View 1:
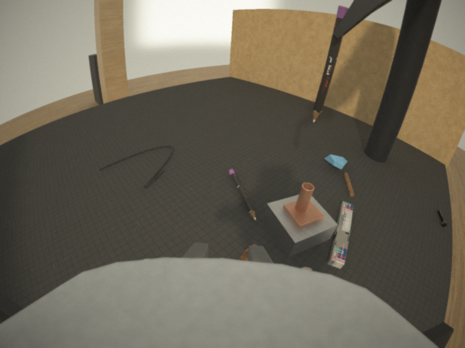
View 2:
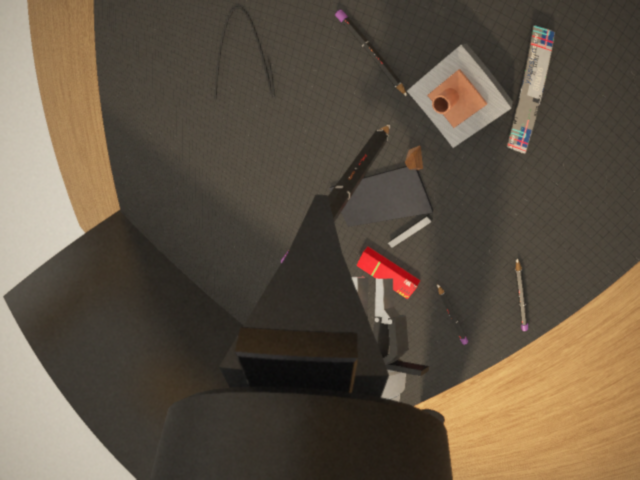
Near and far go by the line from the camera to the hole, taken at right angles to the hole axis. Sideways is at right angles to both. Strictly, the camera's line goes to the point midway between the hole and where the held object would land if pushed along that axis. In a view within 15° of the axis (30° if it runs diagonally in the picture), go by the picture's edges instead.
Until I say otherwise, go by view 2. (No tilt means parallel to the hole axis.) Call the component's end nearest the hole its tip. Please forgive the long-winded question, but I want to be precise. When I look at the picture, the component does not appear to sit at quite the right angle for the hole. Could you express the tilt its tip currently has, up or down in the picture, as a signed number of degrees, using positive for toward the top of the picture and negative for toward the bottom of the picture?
+10°

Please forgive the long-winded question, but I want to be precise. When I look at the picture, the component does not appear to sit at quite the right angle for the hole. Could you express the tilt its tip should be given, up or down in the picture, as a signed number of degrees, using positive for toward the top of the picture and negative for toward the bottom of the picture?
-10°

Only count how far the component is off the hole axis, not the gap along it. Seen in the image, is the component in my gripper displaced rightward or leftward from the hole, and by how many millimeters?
Leftward, 14.7 mm

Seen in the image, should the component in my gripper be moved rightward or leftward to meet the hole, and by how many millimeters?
Rightward, 14.7 mm

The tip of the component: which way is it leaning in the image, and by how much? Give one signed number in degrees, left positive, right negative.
5°

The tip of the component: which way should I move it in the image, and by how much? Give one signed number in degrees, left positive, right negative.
-5°

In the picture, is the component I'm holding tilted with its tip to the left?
Yes
